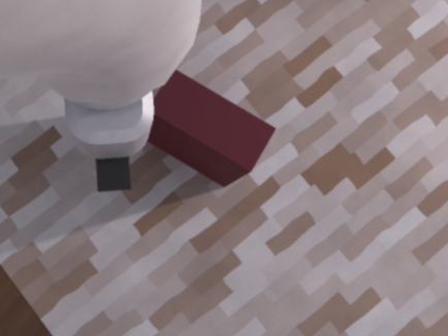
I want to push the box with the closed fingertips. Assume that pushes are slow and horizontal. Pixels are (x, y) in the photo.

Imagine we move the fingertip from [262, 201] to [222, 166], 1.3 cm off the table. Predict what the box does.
It slides along with almost no turn.
